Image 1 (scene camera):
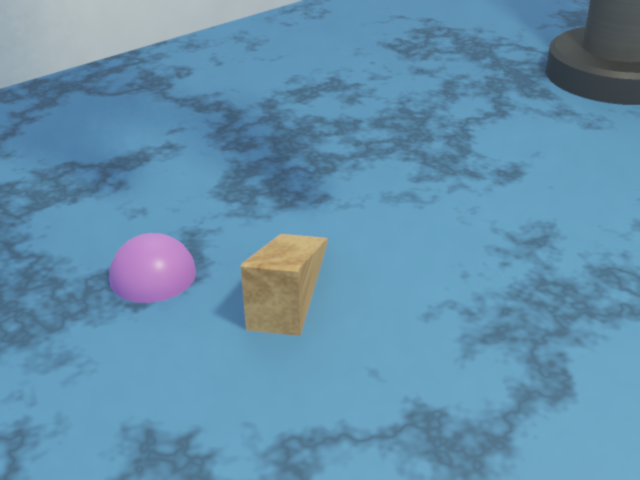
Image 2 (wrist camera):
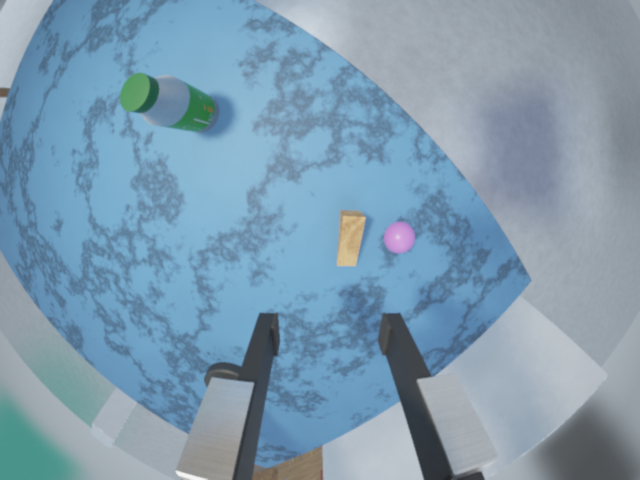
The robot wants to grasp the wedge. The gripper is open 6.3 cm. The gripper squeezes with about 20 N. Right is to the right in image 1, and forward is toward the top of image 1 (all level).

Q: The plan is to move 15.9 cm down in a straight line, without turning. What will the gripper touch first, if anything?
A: The wedge
